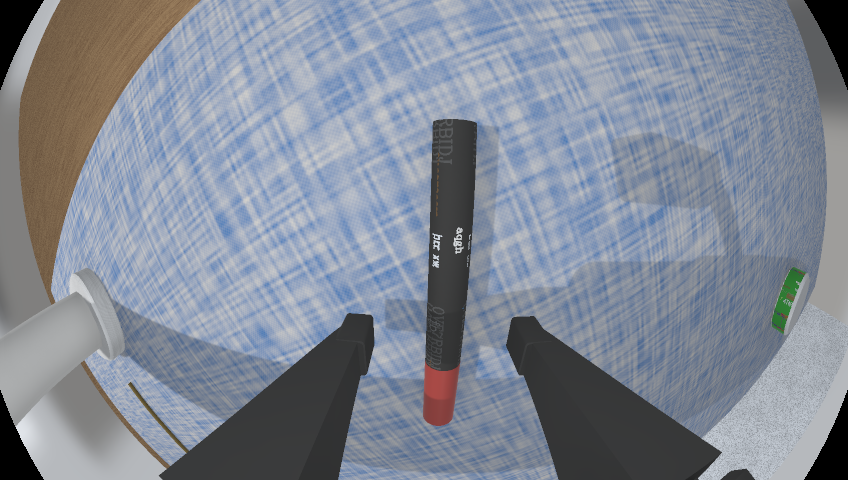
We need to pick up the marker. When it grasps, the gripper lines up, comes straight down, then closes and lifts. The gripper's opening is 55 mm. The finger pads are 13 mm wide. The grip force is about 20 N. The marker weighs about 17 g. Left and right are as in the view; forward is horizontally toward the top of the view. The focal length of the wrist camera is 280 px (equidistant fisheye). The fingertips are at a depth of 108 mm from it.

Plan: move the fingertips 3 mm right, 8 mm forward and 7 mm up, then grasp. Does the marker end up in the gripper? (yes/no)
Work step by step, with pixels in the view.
Open fingertips: [377, 324] and [522, 325]
Their height above the table: 22 mm
Way in: clear.
Between the pads: nothing. They close 6 mm short of it.
Answer: no
